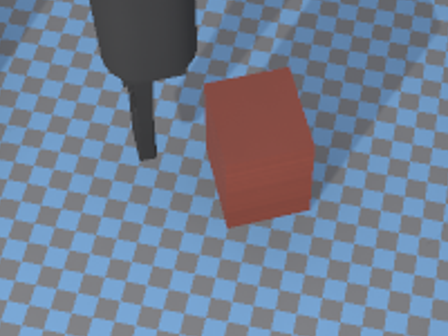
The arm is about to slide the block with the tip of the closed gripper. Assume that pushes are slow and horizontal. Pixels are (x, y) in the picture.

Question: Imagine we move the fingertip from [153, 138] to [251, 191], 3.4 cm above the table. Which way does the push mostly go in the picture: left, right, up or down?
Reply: right

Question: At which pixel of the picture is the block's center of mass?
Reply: [257, 148]

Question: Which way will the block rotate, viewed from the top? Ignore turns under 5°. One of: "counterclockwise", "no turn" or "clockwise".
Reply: counterclockwise
